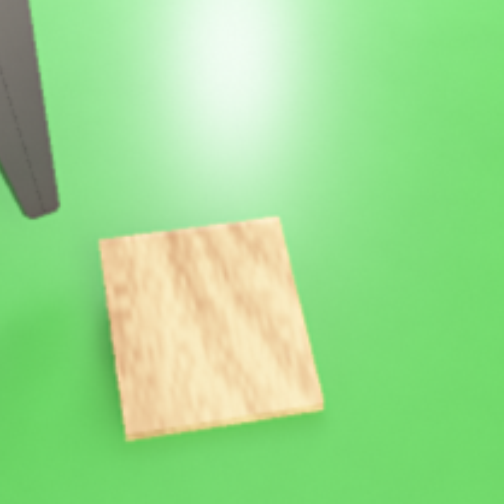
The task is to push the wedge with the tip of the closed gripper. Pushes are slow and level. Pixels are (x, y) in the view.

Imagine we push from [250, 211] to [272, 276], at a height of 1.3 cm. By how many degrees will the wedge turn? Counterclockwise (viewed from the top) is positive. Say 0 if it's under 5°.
-22
